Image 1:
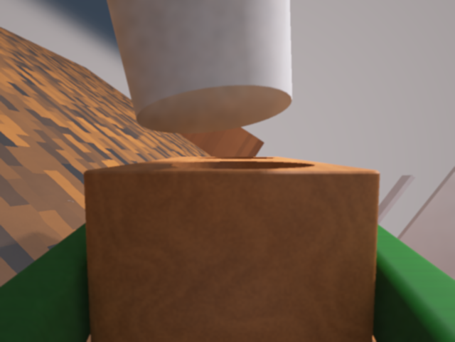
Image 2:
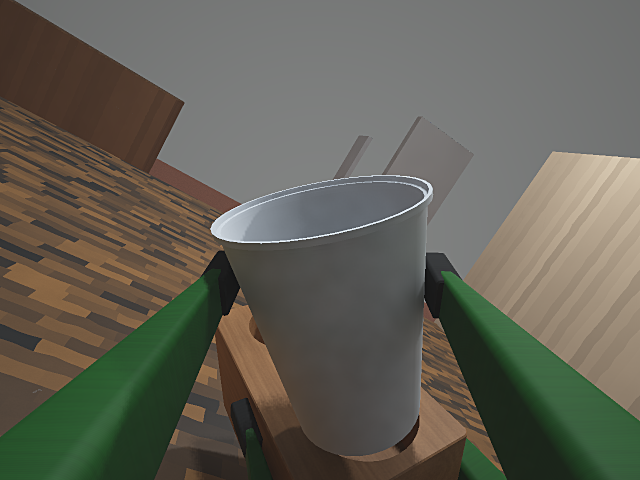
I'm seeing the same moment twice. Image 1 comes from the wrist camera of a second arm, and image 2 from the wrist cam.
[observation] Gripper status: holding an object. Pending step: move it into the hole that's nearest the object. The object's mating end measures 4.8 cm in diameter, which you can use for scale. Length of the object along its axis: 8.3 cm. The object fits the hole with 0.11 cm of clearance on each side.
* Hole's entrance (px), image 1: [241, 164]
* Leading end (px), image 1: [215, 115]
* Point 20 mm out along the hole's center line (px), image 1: [241, 106]
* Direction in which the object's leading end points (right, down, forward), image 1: [0.13, 0.99, -0.06]
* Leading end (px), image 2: [357, 402]
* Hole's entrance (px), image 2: [361, 408]
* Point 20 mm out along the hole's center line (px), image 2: [363, 373]
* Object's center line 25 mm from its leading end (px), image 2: [347, 350]
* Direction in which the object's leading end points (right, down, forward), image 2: [0.18, 0.93, 0.32]
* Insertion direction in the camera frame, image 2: [0.00, 0.92, 0.38]
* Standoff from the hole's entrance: 15.9 mm
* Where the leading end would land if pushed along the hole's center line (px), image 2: [356, 431]
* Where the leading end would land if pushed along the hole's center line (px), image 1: [215, 165]
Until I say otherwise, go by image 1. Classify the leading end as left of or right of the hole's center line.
Left
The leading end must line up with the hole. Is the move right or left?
Right
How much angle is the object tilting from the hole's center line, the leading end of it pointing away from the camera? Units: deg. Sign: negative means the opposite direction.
-8
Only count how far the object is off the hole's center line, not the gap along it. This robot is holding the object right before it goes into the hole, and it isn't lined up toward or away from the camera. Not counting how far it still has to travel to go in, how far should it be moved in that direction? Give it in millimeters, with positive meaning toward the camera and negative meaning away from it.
-8.8 mm
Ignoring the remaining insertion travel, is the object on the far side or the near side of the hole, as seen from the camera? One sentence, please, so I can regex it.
It is on the near side.
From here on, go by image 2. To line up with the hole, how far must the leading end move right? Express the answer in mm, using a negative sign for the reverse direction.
1.7
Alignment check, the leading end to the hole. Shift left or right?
Right
